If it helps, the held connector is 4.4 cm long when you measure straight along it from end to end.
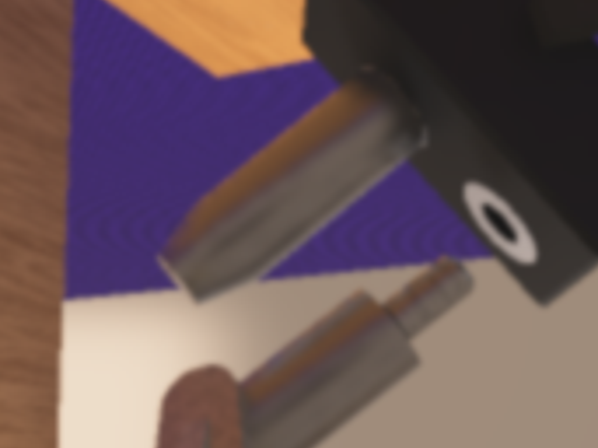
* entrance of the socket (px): (499, 223)
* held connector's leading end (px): (462, 270)
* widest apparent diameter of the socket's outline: 53 px
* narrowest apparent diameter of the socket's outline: 17 px
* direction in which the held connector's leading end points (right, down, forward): [0.79, -0.61, 0.08]
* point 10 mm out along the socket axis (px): (436, 276)
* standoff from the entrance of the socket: 6.8 mm
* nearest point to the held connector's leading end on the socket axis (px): (456, 259)
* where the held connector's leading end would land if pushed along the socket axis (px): (505, 234)
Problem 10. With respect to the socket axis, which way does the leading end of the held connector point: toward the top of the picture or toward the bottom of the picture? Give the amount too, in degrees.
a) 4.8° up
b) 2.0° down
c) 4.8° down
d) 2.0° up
b
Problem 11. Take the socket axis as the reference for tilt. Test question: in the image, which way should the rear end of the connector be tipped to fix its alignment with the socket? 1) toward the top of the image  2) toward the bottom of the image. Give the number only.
2
